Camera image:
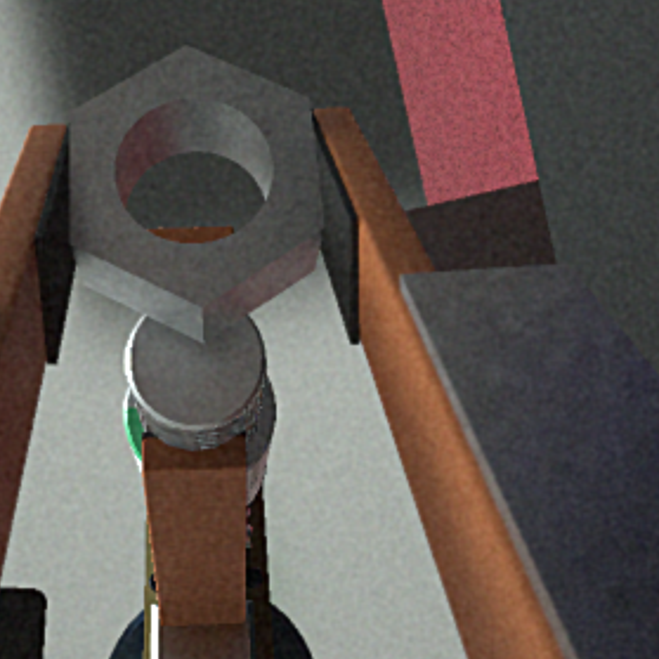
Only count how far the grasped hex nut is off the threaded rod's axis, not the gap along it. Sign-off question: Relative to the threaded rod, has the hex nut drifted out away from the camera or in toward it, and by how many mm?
Out away from the camera, 19.6 mm
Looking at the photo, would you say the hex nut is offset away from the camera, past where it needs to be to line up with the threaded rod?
Yes
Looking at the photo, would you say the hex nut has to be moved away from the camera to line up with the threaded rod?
No
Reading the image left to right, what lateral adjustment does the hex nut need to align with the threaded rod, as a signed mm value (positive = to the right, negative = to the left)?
-1.4 mm
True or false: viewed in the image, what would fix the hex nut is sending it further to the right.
False
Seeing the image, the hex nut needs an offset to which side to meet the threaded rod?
The left
